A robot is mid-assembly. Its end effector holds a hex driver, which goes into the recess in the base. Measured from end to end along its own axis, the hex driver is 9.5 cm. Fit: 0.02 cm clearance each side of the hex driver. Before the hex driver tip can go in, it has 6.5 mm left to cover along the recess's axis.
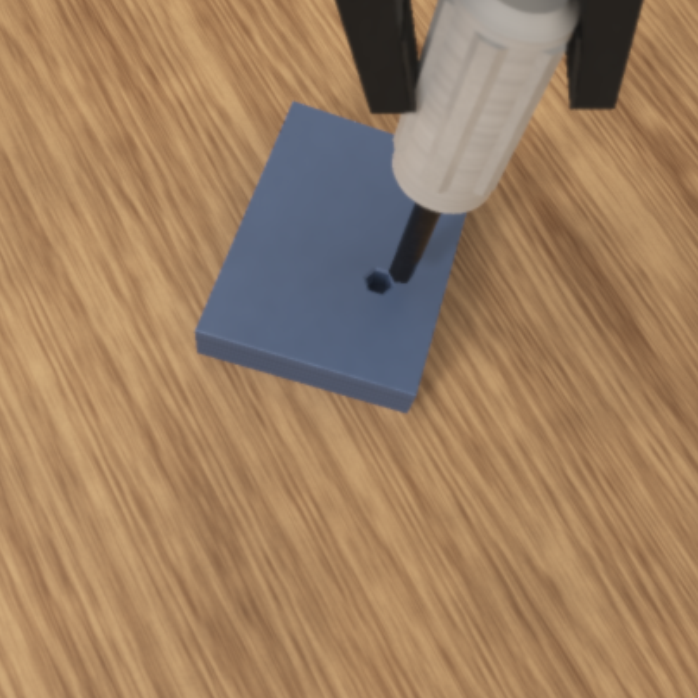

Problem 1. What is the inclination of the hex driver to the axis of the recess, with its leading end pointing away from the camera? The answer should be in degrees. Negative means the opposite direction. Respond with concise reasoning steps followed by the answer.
If it were straight, the hex driver would be seen about 28° from end-on
It's seen about 32° from end-on
Its rear end leans 32 - 28 = 4° further from the camera, so its leading end points nearer to the camera
Final answer: -4
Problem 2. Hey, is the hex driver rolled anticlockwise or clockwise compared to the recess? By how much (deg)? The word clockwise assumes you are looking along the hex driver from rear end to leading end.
anticlockwise, 13 deg
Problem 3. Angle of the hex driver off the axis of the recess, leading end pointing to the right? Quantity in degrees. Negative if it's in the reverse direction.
-2
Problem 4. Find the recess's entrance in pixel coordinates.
[379, 281]
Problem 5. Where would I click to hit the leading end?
[400, 274]
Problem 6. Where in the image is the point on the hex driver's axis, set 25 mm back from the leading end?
[423, 218]
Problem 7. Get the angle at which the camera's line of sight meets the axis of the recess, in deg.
27 deg
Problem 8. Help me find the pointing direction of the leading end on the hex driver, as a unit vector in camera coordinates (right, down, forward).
[-0.31, 0.49, 0.82]
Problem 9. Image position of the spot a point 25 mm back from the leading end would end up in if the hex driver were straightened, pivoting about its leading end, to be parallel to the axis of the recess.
[418, 224]
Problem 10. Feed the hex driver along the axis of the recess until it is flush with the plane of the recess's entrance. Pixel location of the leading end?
[396, 285]
